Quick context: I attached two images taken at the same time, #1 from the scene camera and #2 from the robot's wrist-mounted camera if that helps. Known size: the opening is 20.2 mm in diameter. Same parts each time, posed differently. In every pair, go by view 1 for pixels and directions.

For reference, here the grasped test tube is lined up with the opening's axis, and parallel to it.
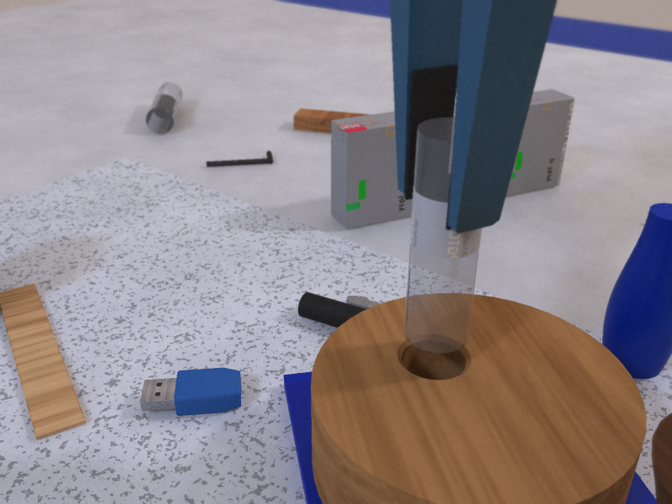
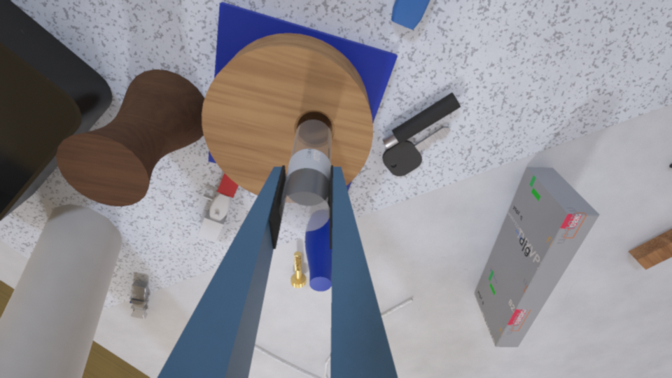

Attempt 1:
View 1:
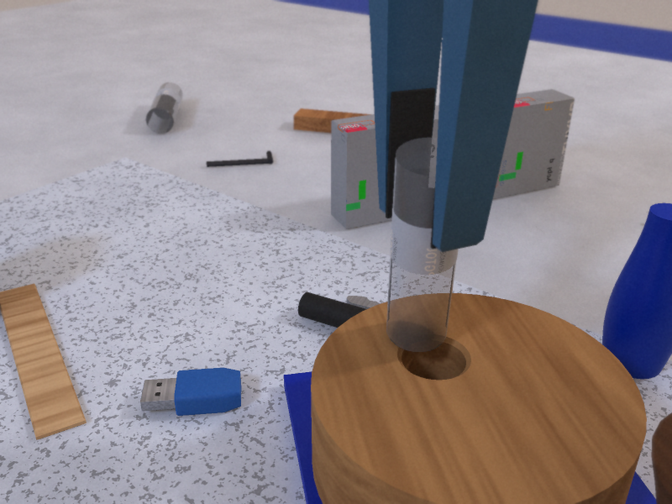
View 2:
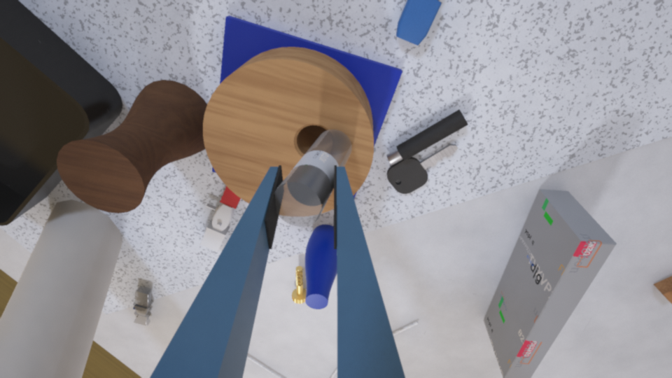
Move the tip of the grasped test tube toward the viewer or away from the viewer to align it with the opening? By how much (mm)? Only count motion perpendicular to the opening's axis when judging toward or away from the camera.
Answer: Toward, 9.7 mm
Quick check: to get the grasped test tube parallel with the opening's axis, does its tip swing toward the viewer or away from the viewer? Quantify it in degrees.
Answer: Toward, 10 deg

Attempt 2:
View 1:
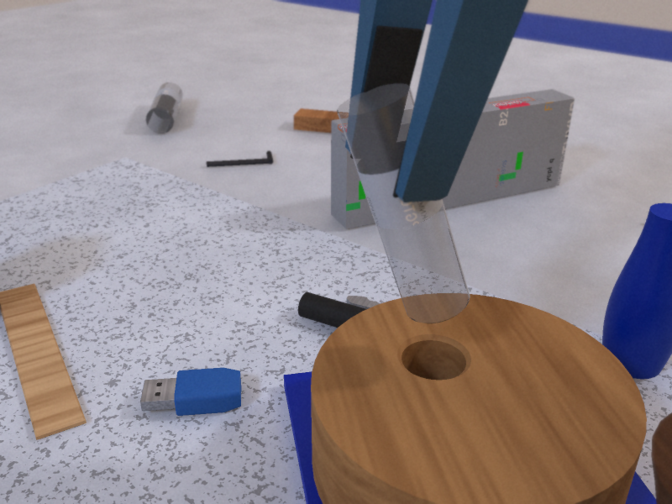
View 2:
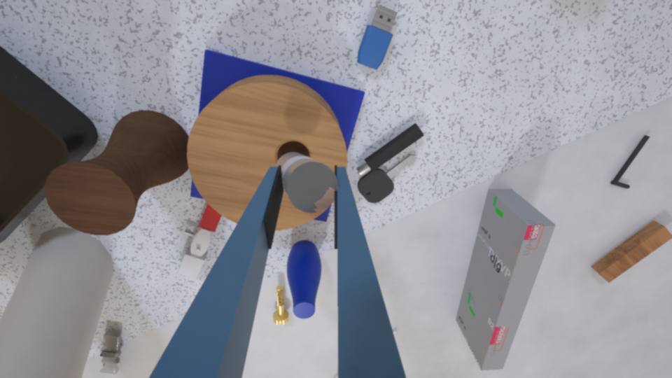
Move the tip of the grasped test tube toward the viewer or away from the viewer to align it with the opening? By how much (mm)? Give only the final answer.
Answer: Toward, 0.1 mm
